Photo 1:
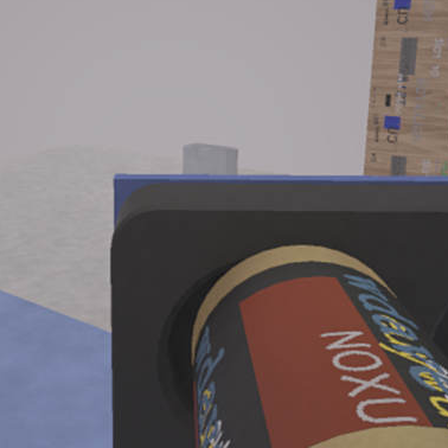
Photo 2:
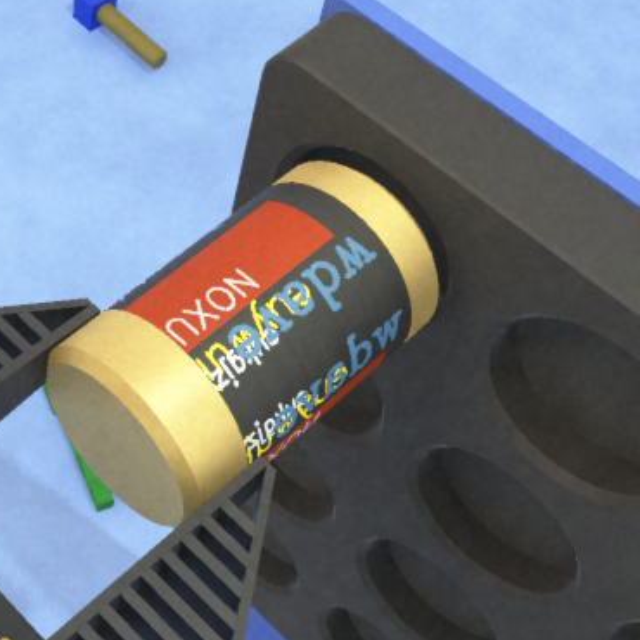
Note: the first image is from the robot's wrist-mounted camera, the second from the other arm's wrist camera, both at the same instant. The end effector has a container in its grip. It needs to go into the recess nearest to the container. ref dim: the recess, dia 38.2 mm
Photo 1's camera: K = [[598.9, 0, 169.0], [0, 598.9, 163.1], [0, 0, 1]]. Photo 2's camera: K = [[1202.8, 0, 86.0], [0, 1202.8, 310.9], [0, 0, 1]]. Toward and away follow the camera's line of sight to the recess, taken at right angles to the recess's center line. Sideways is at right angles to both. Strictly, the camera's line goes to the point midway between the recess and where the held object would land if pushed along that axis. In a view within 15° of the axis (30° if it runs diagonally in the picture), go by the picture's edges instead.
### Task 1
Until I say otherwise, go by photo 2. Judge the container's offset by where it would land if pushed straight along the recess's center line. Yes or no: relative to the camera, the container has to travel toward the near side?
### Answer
No
